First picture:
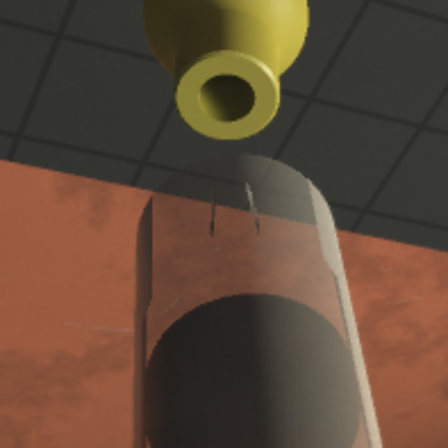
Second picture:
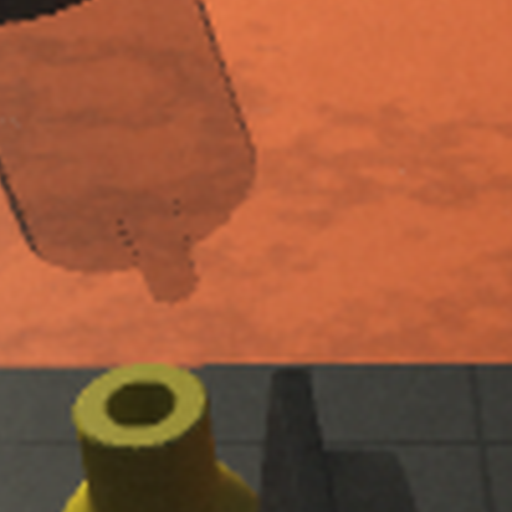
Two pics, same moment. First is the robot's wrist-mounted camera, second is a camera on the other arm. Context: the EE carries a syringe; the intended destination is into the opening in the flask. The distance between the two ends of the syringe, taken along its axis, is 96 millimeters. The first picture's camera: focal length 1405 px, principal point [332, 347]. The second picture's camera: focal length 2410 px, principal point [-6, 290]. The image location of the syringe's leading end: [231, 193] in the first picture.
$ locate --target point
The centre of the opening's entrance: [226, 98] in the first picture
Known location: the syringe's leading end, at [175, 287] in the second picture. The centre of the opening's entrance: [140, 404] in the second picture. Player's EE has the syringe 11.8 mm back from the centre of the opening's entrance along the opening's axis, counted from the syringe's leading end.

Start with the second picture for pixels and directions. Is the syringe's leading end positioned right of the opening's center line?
Yes
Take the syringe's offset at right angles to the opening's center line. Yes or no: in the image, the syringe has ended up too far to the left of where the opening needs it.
No
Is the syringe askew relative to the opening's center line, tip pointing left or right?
Right
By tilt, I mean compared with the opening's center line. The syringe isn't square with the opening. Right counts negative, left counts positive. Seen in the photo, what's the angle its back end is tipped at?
11°
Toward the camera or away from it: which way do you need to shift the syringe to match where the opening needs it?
Toward
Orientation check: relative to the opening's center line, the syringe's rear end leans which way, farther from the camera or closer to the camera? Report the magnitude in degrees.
1 degree closer
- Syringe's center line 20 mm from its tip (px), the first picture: [240, 284]
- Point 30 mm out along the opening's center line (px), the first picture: [228, 264]
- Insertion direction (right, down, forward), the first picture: [-0.06, -0.70, 0.71]
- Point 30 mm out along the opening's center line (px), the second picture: [99, 142]
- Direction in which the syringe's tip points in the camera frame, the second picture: [0.33, 0.74, 0.59]
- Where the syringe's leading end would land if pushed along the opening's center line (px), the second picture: [189, 384]
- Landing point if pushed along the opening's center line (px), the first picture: [230, 133]
